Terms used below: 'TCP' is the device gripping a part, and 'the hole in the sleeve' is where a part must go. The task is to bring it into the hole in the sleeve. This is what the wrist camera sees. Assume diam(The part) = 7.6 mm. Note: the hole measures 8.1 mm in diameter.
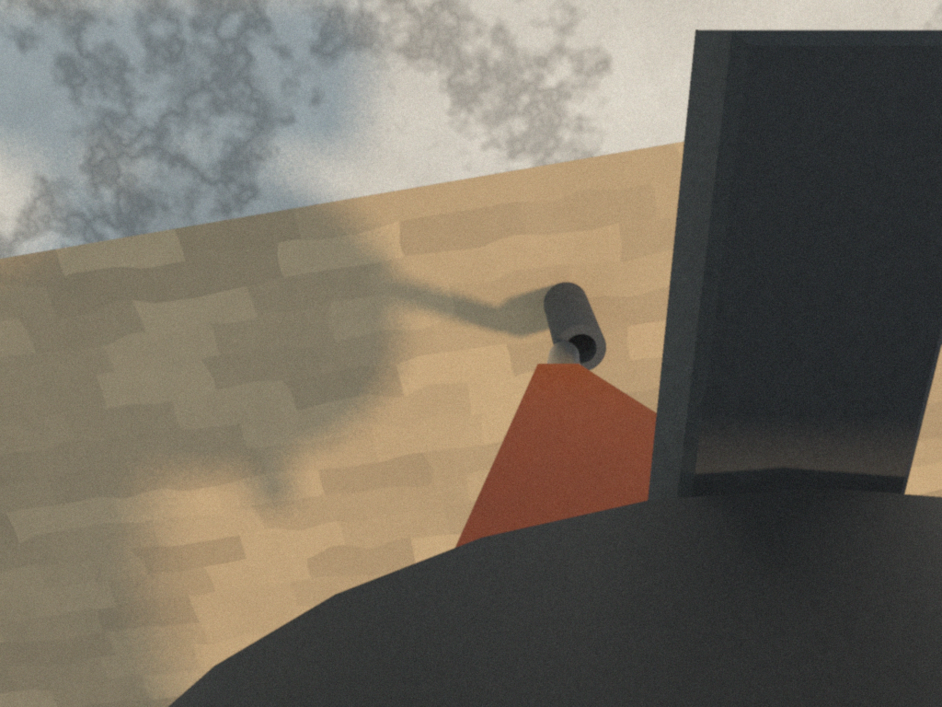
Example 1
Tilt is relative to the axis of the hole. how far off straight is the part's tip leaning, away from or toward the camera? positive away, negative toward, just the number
+16.9°

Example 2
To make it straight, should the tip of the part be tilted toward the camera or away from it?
The tip should be tilted 16.9° toward the camera.

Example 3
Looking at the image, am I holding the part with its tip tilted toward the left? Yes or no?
No

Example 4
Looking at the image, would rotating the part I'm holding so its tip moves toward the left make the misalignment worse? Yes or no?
No

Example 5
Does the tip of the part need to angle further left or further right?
Further left

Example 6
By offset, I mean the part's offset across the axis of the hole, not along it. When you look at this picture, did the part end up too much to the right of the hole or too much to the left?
left

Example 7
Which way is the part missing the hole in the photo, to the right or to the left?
It's missing it to the left.
